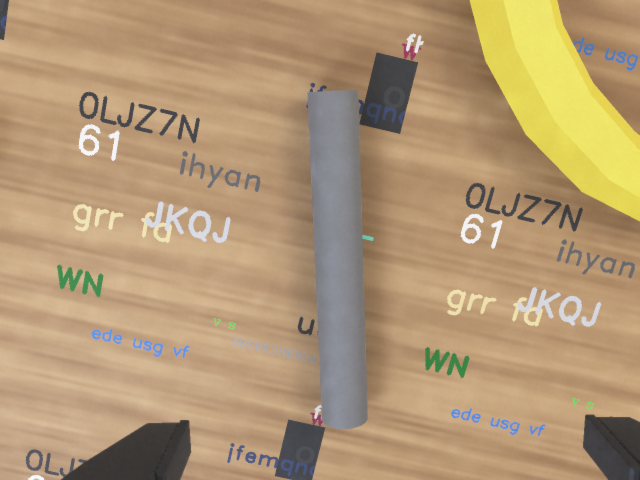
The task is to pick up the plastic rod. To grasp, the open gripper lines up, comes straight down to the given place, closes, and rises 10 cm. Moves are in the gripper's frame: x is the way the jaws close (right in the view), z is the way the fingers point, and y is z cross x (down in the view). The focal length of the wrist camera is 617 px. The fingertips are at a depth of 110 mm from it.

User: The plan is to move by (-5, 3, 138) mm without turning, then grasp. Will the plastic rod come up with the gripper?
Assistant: Yes.
